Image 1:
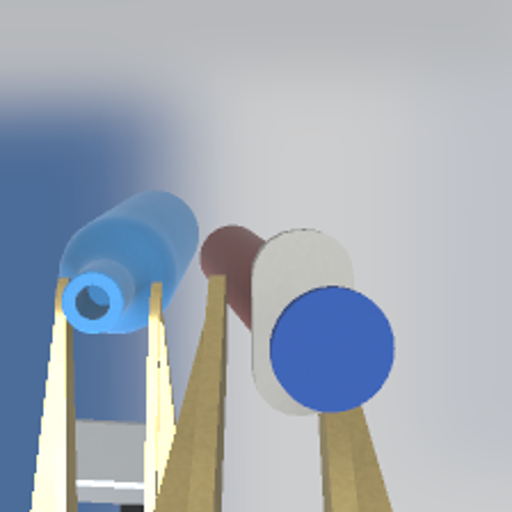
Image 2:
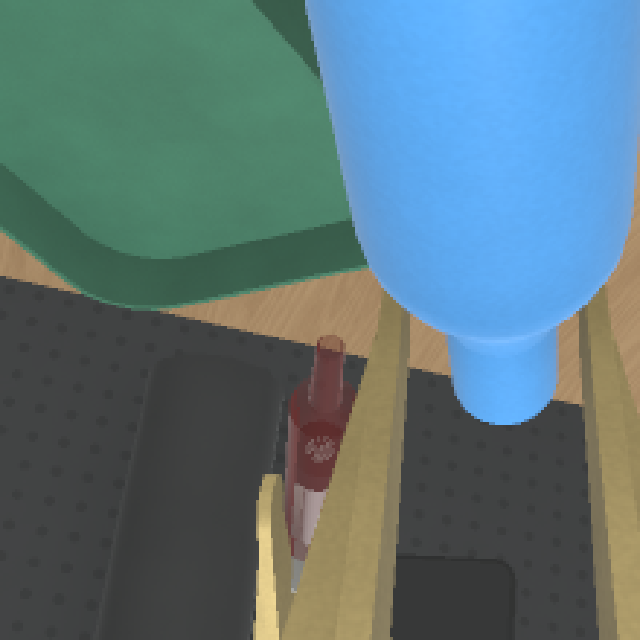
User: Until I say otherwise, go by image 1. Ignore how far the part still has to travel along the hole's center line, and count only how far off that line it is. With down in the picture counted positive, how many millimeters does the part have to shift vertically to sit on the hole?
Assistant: 14 mm
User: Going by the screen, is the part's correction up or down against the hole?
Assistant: The correction is down on the screen.
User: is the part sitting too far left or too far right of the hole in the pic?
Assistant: too far right
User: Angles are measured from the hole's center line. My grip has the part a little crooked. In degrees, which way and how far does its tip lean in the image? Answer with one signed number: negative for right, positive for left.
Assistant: 10°
